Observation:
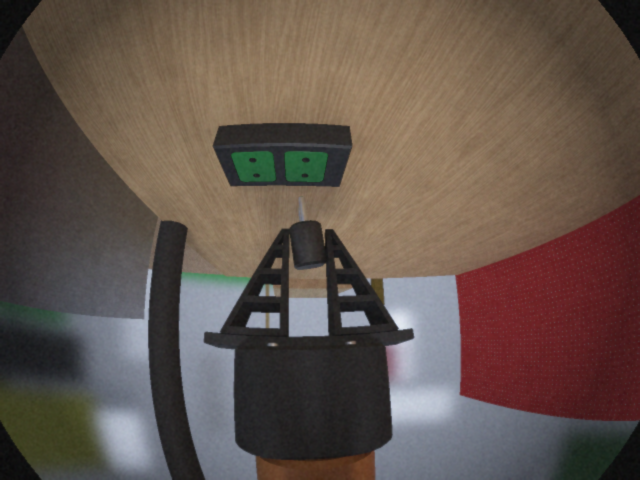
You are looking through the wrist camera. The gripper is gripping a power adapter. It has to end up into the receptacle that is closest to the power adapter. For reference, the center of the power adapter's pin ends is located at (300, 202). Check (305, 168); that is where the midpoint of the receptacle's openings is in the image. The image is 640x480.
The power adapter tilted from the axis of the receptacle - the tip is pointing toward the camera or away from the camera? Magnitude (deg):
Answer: 7° toward

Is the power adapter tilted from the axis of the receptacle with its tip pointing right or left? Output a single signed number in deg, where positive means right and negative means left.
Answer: -8

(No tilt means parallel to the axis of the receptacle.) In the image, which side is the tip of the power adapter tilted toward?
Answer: Left

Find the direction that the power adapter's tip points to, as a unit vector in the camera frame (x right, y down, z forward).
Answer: [-0.16, -0.97, 0.20]

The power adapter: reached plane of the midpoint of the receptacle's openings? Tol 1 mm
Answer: no

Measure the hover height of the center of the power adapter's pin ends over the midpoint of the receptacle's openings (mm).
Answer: 27

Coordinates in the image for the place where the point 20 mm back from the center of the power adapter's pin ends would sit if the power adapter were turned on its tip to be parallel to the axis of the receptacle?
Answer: (300, 230)

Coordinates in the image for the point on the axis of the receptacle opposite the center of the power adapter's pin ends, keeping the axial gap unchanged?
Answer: (305, 200)

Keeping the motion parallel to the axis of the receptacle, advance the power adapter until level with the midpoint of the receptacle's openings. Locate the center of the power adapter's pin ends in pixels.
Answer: (301, 170)
